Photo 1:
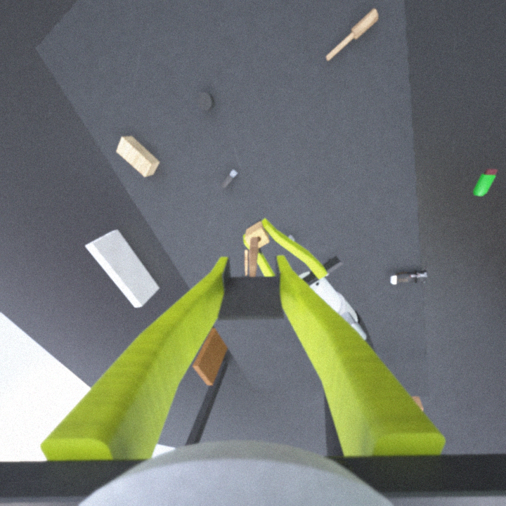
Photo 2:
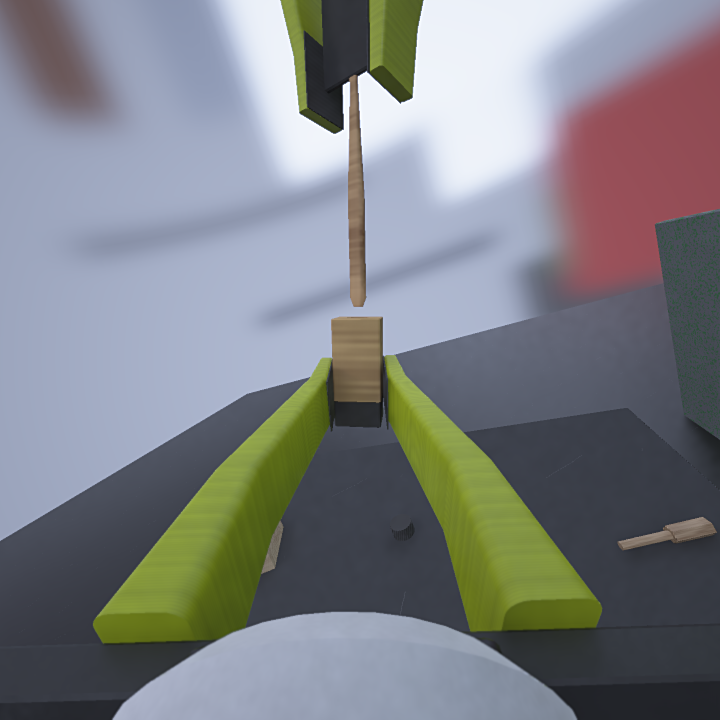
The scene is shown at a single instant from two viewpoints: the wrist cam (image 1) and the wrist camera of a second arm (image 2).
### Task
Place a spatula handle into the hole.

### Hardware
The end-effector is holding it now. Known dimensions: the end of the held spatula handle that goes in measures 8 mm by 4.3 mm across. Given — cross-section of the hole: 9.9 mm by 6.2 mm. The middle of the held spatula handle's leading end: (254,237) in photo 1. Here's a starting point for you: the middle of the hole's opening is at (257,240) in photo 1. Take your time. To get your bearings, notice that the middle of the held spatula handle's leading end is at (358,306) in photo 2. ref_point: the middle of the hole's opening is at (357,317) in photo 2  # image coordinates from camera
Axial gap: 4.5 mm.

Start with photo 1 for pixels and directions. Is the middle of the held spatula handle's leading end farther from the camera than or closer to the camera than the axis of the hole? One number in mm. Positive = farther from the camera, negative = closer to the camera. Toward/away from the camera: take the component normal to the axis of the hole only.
-3.6
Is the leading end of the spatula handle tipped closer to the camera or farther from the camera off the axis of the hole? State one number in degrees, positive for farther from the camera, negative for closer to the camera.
0
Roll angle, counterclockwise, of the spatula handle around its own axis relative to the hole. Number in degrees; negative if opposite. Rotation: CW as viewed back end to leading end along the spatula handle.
-30
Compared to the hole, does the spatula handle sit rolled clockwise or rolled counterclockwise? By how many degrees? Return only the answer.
Clockwise, 30°
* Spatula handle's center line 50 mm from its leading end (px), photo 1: (253,255)
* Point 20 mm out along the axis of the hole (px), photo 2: (356,270)
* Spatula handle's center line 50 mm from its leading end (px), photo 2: (355,186)
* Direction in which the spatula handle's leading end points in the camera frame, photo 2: [0.02, 0.98, 0.19]
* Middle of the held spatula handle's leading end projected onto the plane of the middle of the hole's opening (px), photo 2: (358,316)
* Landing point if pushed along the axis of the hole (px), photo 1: (254,236)
